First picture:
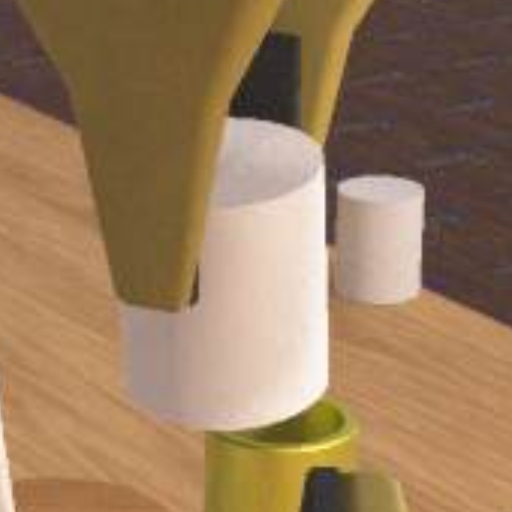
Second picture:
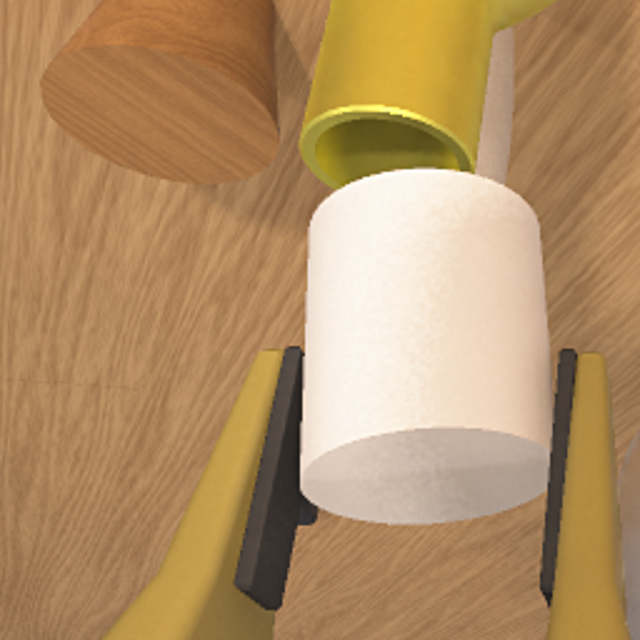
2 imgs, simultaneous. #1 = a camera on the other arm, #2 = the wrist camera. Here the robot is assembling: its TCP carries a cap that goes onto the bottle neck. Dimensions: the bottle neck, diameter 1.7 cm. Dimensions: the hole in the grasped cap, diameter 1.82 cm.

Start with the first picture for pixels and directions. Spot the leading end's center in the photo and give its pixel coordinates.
(227, 379)

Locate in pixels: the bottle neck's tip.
(281, 418)

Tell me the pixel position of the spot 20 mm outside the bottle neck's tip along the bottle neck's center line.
(286, 248)

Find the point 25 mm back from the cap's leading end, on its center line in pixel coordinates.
(217, 173)

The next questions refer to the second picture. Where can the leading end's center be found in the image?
(427, 233)

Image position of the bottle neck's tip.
(387, 162)

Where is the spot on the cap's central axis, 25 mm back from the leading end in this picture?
(432, 465)

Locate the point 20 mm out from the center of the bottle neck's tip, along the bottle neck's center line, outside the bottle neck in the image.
(355, 342)

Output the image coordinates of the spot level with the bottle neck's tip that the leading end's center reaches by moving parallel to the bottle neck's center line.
(433, 192)

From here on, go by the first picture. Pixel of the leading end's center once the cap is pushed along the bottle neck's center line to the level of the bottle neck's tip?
(226, 420)

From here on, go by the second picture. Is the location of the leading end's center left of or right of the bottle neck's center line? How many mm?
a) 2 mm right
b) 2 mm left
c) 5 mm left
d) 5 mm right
d

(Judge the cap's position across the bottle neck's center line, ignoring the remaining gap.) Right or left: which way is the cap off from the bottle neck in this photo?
It's off to the right.

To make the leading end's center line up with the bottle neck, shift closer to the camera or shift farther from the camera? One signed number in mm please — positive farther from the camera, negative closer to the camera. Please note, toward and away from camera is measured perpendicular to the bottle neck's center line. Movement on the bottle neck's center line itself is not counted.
-4

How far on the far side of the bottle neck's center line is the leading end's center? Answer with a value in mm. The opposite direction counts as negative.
4

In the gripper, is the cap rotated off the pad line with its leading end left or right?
left

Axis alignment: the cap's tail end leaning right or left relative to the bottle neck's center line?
right

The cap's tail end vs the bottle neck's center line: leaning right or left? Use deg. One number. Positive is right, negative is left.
8

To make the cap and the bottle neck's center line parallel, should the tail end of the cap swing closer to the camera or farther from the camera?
farther
